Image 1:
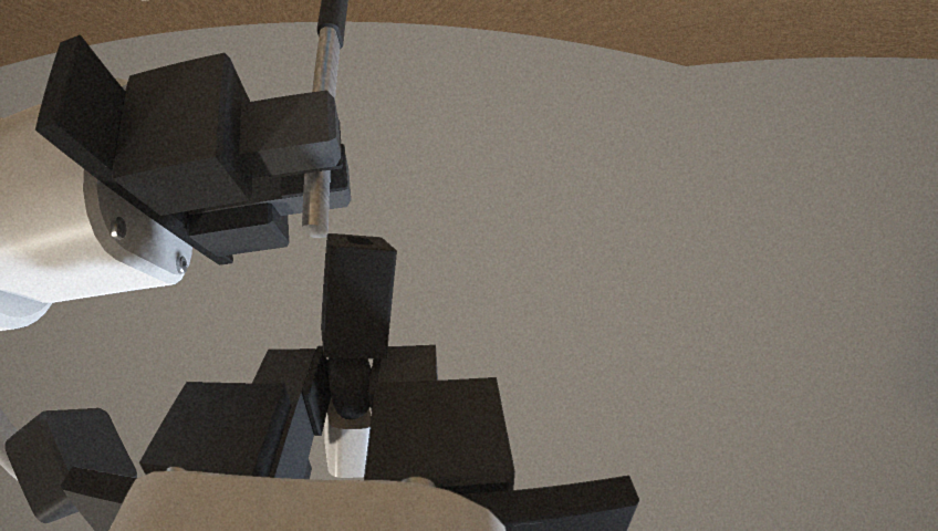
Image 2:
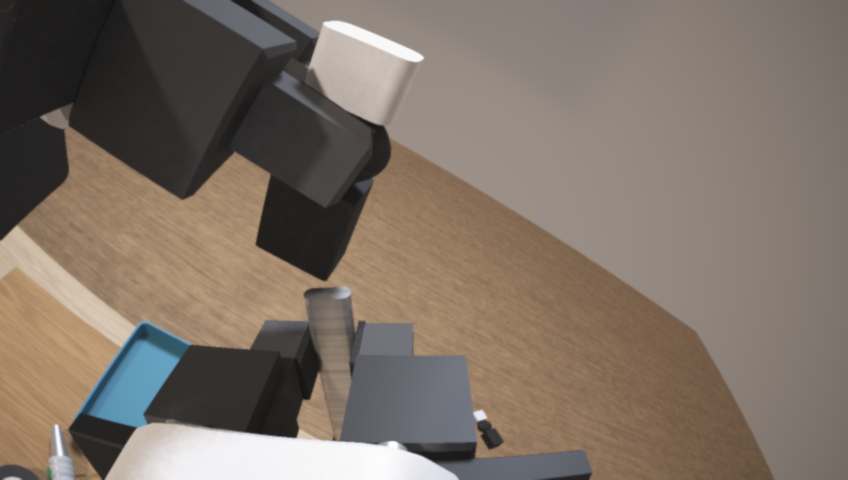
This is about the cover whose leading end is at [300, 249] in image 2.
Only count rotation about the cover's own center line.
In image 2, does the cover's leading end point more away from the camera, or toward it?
Away

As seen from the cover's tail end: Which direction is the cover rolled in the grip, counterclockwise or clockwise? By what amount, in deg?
Clockwise, 15°
